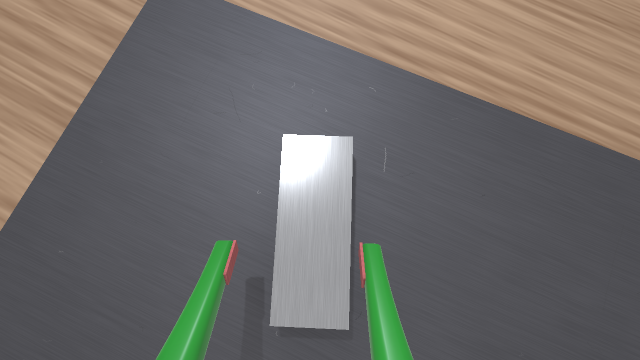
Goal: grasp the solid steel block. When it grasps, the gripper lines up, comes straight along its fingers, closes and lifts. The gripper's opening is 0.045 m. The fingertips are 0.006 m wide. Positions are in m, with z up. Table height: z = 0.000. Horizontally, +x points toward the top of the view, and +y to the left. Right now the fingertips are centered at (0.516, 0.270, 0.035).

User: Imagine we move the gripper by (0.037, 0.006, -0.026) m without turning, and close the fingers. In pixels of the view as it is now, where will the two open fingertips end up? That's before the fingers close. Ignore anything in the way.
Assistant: (242, 165) and (338, 167)

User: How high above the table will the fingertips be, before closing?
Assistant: 0.009 m

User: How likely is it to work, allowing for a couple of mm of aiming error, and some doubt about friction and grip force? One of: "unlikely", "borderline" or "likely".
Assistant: unlikely

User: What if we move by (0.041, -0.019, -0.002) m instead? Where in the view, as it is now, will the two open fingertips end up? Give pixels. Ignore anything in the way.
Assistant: (292, 141) and (403, 142)

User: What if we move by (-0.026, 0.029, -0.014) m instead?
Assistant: (171, 311) and (284, 314)
